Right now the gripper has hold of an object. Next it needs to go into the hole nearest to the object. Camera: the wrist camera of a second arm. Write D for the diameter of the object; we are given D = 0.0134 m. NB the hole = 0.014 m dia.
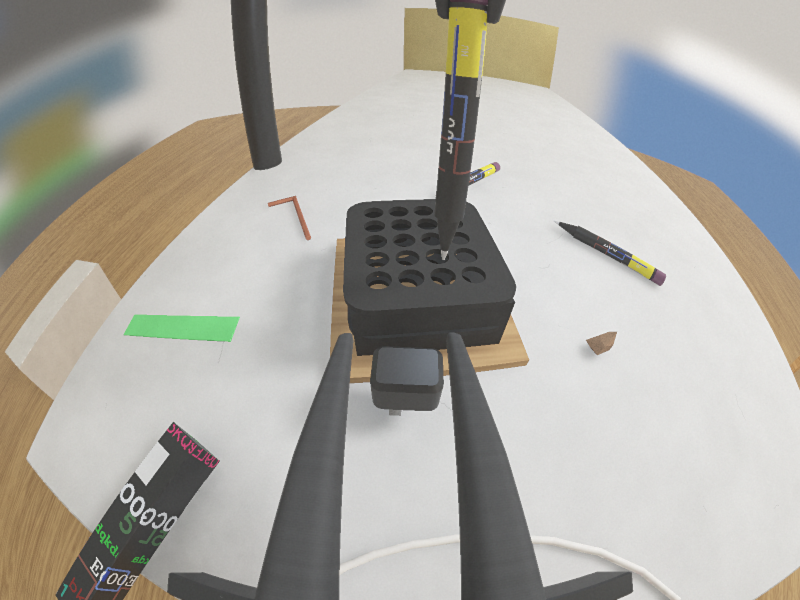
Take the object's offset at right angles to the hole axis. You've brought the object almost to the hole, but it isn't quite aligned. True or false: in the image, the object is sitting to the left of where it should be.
True
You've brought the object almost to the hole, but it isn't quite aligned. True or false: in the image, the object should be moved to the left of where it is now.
False
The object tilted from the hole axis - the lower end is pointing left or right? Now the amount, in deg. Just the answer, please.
0 degrees
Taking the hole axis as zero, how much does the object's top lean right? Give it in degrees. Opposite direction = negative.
0
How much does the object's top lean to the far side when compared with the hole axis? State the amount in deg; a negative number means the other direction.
+1
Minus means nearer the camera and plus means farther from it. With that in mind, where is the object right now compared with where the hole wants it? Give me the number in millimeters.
-4.8 mm
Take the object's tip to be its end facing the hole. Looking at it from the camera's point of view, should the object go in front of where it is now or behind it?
behind
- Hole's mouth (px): (443, 276)
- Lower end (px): (443, 259)
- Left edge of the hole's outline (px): (430, 274)
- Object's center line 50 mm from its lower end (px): (455, 164)
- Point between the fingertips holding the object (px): (468, 20)
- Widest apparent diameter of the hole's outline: 26 px
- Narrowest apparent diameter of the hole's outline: 17 px
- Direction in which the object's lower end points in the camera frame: [-0.02, 0.70, 0.71]
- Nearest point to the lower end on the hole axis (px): (446, 253)
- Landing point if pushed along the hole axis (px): (440, 281)
